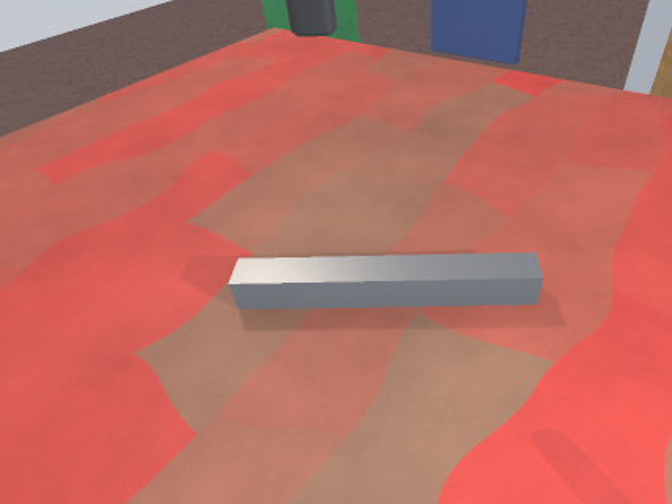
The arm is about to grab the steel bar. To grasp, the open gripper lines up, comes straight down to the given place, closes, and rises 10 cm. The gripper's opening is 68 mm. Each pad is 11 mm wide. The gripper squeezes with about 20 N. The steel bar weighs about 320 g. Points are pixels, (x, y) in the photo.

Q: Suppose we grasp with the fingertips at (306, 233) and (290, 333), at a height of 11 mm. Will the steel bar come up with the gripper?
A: Yes
